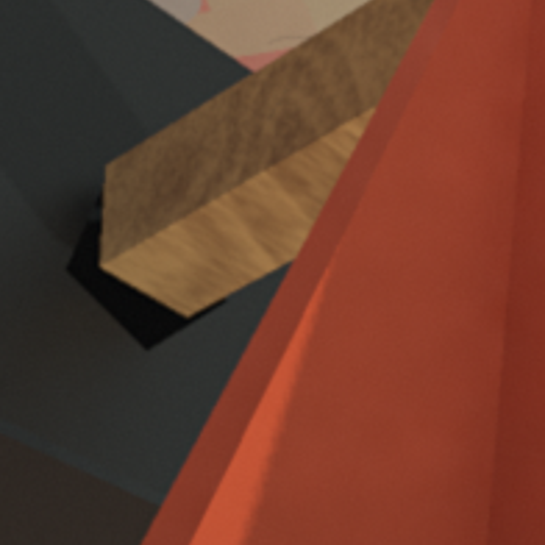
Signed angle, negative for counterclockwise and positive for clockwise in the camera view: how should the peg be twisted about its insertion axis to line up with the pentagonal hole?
20°
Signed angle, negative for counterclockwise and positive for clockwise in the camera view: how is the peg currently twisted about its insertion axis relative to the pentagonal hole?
-20°
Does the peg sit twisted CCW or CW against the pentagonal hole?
It sits twisted 20° CCW.
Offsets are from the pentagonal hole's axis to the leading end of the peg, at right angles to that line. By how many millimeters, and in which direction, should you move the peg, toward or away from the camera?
1.7 mm toward the camera
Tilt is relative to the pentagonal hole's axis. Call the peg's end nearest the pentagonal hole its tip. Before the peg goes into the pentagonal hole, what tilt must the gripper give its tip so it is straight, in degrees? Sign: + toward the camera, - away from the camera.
-2°
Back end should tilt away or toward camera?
toward
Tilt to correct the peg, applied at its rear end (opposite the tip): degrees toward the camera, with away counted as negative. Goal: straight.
2°
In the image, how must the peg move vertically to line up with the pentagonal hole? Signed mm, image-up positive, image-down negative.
-1.7 mm
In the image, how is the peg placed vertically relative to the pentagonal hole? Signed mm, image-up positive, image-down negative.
+1.7 mm
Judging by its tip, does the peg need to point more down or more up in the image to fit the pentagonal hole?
down
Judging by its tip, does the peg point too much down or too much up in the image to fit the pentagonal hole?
up
